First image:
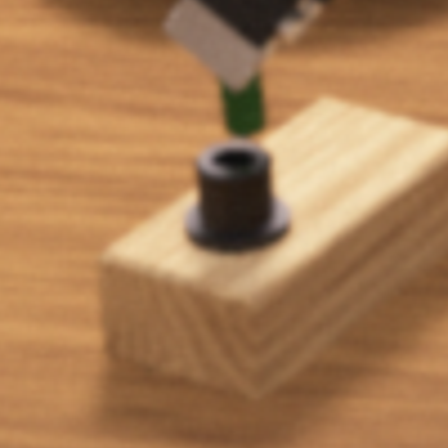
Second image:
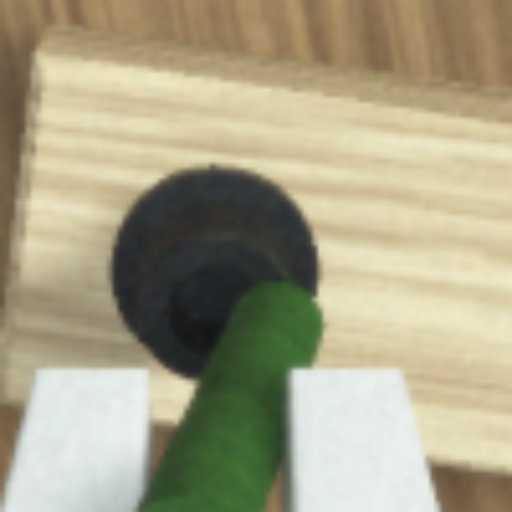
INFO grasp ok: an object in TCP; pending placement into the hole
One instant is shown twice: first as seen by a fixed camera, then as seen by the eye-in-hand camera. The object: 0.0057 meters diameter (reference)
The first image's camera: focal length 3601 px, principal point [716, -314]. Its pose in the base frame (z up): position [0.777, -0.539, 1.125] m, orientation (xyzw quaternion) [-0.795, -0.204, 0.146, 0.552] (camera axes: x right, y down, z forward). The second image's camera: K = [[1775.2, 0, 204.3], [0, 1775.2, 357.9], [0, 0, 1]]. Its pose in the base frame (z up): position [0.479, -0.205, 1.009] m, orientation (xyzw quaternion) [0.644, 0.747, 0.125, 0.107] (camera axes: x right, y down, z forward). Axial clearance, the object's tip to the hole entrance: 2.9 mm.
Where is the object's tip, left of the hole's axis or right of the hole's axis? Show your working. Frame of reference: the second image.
Tip at [278, 324], hole at [215, 311]
Gap along the axis ≈ 2.9 mm
Pushed straight in, it lands at [276, 310]
Its miss has a component of 60.5 px right
Scale that way ≈ 15.71 px/mm
Offset = 60.5 / 15.71 = 3.9 mm
So: Right
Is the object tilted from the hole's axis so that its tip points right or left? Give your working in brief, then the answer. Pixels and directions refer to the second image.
Tip at [278, 324]
20 mm back along its center line: [224, 454]
If it were straight, that would be at [293, 443]
The difference has a component of 69.6 px left
At about 19.38 px/mm, that's 69.6 / 19.38 = 3.6 mm
Its rear end leans asin(3.6 / 20) = 10° that way, so its tip points right
So: Right
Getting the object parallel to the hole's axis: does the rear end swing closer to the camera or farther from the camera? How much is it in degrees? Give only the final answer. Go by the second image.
Closer, 1 degree
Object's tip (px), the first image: [246, 125]
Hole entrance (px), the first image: [233, 158]
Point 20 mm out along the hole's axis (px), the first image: [225, 21]
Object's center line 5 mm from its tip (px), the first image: [242, 95]
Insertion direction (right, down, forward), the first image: [0.01, 0.94, 0.35]
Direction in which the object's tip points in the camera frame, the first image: [0.04, 0.86, 0.51]
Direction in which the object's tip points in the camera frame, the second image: [0.18, -0.35, 0.92]
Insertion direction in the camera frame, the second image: [0.00, -0.32, 0.95]
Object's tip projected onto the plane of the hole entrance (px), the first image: [247, 145]
